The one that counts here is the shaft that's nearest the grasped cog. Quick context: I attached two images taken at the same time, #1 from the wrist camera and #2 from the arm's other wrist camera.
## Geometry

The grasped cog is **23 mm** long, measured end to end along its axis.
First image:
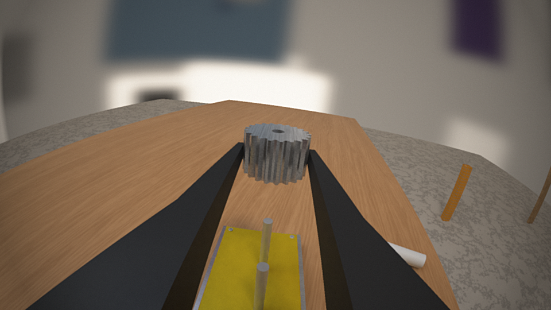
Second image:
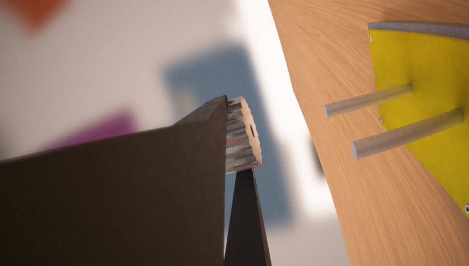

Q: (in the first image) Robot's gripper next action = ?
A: It's lined up and straight, so push it straight on.
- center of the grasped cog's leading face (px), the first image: (274, 169)
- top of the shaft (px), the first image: (268, 220)
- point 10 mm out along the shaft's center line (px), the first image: (269, 209)
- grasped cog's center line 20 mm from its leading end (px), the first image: (277, 136)
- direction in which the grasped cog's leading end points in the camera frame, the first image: [-0.10, 0.93, 0.34]
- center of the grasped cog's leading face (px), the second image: (252, 130)
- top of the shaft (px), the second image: (325, 111)
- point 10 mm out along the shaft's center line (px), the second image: (306, 116)
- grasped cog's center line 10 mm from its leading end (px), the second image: (234, 135)
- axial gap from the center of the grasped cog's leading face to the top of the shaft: 38.9 mm
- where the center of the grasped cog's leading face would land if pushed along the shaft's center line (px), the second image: (325, 111)
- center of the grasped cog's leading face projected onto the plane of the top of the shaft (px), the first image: (268, 220)
